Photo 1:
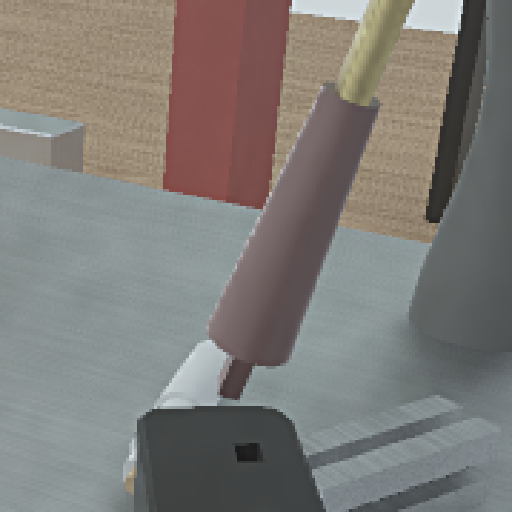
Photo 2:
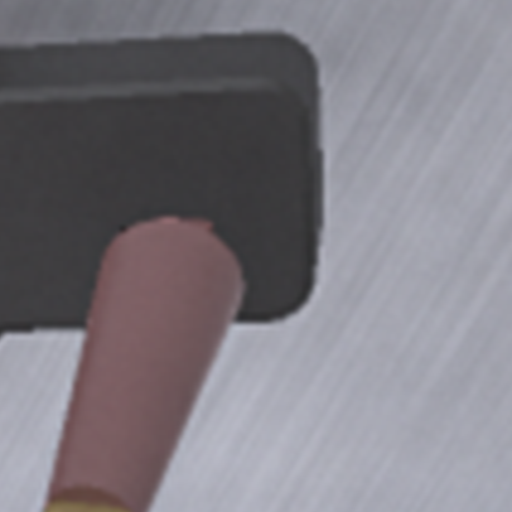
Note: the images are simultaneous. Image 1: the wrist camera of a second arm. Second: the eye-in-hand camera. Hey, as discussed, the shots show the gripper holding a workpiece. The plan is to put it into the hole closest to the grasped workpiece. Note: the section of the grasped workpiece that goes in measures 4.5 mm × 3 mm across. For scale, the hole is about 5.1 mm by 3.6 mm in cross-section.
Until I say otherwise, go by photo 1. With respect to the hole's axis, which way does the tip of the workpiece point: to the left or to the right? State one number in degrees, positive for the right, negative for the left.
-16
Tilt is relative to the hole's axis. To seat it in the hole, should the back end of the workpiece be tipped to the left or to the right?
left
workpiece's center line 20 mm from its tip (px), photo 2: [145, 359]
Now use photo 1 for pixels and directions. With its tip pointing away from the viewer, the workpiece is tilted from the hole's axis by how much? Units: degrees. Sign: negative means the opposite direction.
3
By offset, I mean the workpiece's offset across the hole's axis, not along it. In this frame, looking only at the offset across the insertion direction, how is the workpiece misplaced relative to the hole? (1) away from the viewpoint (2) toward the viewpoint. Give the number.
1
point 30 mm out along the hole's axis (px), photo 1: [266, 241]
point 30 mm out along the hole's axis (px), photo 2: [112, 341]
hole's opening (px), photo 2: [149, 245]
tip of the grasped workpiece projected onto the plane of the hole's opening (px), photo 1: [224, 438]
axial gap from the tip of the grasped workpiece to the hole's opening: 7 mm
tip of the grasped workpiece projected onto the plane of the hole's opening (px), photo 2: [194, 213]
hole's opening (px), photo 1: [248, 453]
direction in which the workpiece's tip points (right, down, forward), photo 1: [-0.27, 0.79, 0.55]
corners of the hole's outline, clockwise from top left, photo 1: [233, 444], [259, 443], [265, 462], [238, 462]
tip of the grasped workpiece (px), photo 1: [227, 390]
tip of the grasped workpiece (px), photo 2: [187, 233]
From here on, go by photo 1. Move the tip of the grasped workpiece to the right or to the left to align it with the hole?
right
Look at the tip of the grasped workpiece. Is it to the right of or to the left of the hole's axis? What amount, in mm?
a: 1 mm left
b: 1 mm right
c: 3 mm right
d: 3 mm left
d
